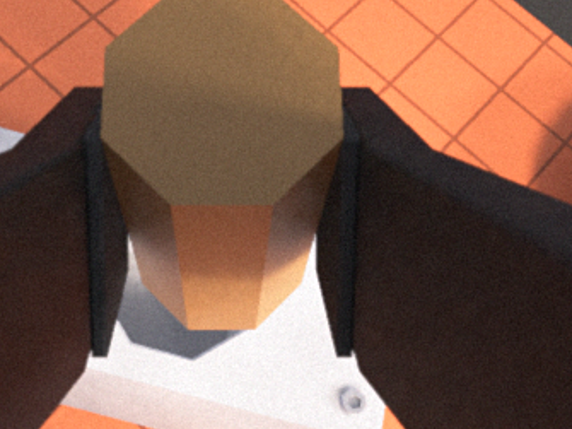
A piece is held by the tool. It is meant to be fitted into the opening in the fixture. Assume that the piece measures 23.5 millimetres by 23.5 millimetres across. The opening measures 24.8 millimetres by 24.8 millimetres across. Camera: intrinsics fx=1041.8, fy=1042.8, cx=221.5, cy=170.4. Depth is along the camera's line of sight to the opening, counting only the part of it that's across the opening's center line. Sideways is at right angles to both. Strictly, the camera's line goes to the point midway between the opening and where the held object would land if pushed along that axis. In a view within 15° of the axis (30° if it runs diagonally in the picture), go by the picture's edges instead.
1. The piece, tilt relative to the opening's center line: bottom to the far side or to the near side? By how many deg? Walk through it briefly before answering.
If it were straight, the piece would be seen about 24° from end-on
It's seen about 16° from end-on
Its top leans 24 - 16 = 8° to the near side, so its bottom points to the far side
Final answer: 8° to the far side
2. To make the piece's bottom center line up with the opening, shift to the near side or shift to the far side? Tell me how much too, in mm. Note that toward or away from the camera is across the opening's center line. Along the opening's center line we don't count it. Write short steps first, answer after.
Bottom at [221, 251], opening at [179, 280]
Gap along the axis ≈ 21.2 mm
Pushed straight in, it lands at [200, 297]
Its miss has a component of 8.0 px to the near side
Scale that way ≈ 5.62 px/mm
Offset = 8.0 / 5.62 = 1.4 mm
Final answer: 1.4 mm to the far side
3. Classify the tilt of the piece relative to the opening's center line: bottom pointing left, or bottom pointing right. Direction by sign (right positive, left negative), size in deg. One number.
7
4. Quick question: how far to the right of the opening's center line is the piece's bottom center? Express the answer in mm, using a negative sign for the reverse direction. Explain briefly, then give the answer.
Bottom at [221, 251], opening at [179, 280]
Gap along the axis ≈ 21.2 mm
Pushed straight in, it lands at [200, 297]
Its miss has a component of 26.0 px right
Scale that way ≈ 5.97 px/mm
Offset = 26.0 / 5.97 = 4.4 mm
Final answer: 4.4
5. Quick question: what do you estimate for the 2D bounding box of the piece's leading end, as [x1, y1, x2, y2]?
[142, 177, 301, 329]
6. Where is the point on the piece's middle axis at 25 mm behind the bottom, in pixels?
[221, 196]
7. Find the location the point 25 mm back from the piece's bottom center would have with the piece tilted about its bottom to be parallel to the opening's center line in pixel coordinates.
[254, 180]
